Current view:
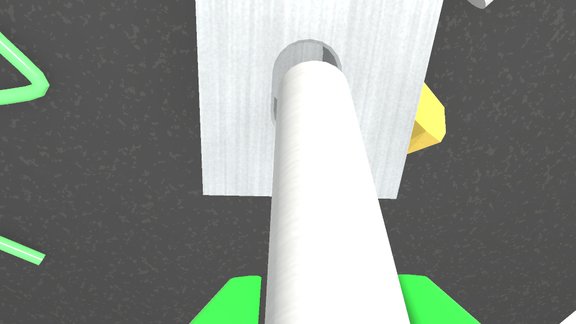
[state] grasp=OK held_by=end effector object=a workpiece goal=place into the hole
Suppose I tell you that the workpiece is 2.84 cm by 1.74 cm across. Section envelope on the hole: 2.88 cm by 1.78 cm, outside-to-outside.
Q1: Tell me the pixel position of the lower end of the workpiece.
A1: (312, 113)
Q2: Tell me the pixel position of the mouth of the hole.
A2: (305, 94)
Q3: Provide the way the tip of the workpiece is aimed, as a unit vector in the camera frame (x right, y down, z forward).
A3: [0.01, -0.62, 0.79]
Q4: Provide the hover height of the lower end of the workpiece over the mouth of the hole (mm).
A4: 15.7
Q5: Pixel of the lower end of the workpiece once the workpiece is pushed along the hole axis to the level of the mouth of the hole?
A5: (305, 94)
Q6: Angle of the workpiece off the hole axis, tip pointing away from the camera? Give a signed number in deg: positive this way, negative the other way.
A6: -8
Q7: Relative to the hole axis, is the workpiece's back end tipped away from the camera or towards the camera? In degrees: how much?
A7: 8° away
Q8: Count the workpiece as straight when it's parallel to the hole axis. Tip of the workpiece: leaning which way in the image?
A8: Right
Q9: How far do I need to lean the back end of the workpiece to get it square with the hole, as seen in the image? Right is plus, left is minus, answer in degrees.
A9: 7°
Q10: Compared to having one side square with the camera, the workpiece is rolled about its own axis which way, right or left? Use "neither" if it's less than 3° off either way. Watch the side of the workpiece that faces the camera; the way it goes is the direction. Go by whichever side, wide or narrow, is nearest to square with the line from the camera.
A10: Right
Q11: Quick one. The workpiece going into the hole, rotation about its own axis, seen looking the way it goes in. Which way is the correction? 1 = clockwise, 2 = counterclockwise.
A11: 1
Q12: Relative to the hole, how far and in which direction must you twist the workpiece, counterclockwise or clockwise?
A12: Twist it 5° clockwise.
